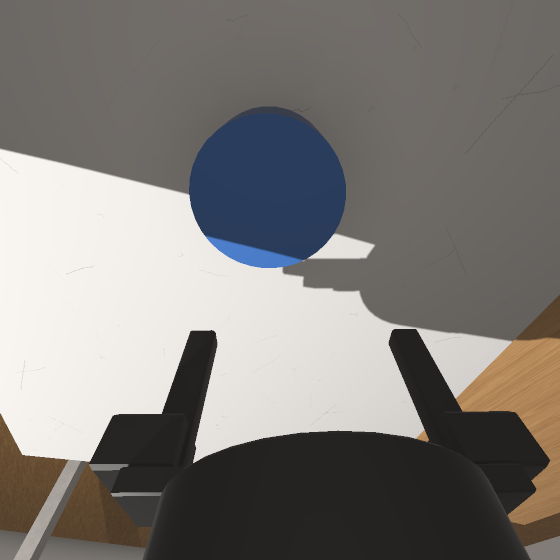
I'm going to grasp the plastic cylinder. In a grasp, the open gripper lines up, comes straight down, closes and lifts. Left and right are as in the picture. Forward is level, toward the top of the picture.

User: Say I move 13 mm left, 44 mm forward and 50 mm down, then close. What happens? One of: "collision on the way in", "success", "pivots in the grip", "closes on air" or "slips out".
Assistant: success

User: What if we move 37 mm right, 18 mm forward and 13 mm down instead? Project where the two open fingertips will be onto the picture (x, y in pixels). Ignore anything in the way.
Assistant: [306, 282] and [477, 281]

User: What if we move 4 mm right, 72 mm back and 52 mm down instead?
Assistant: [248, 354] and [349, 354]
